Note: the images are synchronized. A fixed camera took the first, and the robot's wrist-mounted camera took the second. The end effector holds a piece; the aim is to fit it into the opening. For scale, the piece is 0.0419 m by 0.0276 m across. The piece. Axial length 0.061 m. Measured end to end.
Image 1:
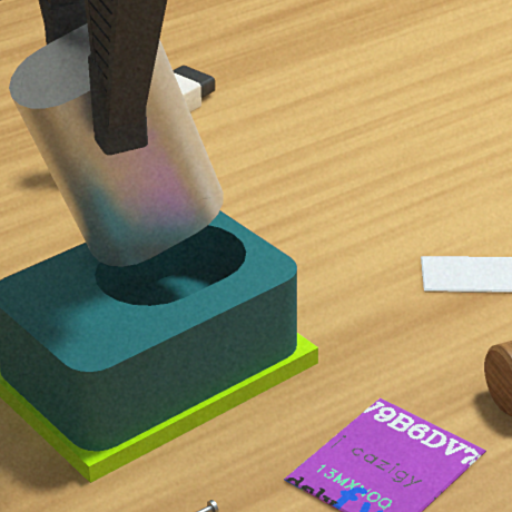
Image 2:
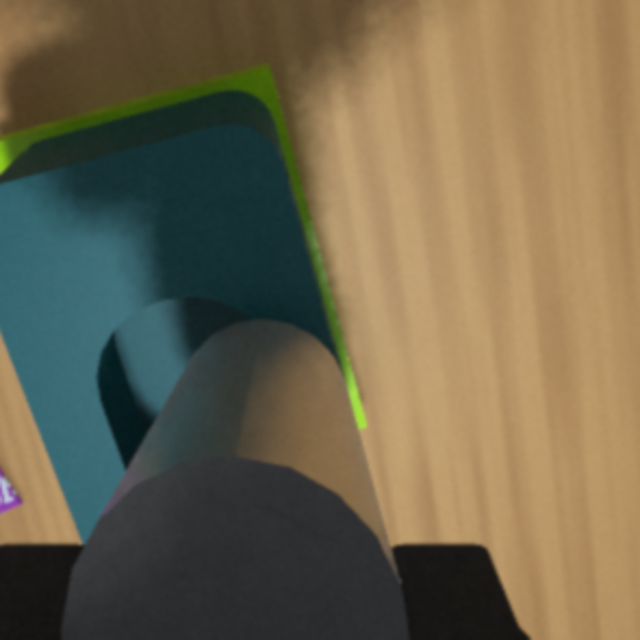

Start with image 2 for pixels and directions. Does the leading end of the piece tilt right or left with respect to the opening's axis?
right
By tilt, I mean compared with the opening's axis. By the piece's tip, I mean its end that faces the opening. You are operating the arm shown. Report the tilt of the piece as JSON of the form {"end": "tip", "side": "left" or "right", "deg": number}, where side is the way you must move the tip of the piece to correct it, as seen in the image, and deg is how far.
{"end": "tip", "side": "left", "deg": 4}
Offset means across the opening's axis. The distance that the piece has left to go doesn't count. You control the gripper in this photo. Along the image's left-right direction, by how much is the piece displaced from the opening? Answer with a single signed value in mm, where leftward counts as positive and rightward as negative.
-10 mm
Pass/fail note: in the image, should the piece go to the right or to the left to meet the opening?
To the left
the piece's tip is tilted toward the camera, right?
no
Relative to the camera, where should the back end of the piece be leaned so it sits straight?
Away from the camera
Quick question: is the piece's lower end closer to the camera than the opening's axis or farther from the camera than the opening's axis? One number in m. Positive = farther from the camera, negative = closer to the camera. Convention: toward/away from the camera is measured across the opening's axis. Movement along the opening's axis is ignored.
-0.001
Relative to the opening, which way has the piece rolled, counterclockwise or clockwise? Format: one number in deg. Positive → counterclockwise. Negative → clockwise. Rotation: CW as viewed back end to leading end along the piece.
-15
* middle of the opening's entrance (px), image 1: [170, 263]
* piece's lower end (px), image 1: [155, 218]
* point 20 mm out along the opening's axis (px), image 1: [167, 204]
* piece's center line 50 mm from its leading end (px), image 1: [96, 89]
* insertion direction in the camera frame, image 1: [0.06, 0.84, 0.55]
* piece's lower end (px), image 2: [262, 453]
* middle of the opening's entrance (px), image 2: [201, 418]
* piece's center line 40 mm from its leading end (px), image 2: [247, 589]
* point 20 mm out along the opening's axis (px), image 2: [195, 504]
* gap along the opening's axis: 0.009 m
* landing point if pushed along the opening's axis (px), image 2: [260, 416]
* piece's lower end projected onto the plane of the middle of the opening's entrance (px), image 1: [157, 245]
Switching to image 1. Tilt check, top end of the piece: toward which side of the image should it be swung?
Right
